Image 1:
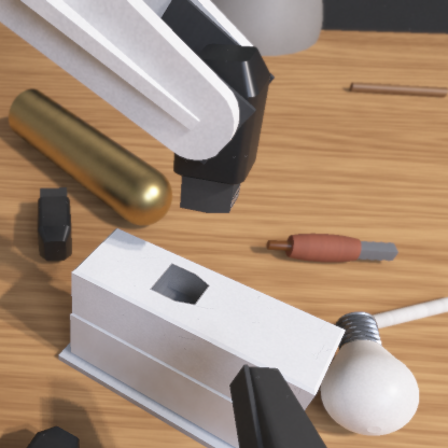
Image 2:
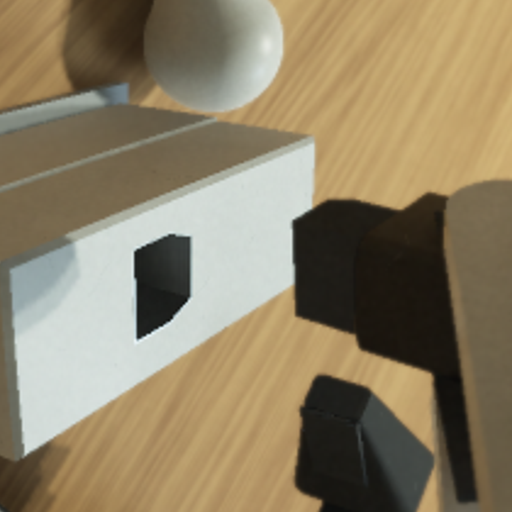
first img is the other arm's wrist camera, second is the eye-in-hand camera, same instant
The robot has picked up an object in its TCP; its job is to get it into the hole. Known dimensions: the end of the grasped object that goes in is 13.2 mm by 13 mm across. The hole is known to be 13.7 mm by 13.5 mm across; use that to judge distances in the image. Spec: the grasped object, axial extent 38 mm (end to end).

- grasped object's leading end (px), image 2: (322, 248)
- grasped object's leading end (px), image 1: (210, 200)
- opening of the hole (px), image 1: (181, 285)
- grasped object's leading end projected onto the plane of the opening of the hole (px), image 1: (194, 265)
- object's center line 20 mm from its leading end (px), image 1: (218, 130)
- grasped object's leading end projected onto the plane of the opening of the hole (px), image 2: (159, 213)
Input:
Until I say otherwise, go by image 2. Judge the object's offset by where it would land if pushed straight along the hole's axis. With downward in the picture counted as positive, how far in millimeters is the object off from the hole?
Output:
-9.0 mm
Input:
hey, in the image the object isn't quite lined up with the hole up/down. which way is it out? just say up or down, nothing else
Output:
up
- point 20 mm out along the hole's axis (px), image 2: (288, 313)
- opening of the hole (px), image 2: (163, 281)
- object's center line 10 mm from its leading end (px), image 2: (391, 267)
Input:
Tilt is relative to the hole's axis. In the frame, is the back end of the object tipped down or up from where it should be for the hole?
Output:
down
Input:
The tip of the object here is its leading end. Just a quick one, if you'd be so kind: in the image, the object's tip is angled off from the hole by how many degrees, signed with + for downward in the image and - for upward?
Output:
-3°
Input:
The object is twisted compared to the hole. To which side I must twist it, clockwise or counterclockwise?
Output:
Clockwise
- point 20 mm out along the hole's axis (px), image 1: (193, 235)
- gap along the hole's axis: 25.0 mm
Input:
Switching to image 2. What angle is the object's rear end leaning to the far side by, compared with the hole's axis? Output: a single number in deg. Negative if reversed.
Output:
-6
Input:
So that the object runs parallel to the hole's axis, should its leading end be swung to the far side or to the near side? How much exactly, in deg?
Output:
6° to the near side
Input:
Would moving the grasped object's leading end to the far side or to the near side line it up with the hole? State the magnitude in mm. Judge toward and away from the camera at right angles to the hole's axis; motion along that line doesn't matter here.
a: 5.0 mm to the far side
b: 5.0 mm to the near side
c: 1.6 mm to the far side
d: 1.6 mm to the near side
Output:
a
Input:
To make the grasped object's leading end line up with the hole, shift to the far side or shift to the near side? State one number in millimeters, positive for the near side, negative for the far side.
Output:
-5.0
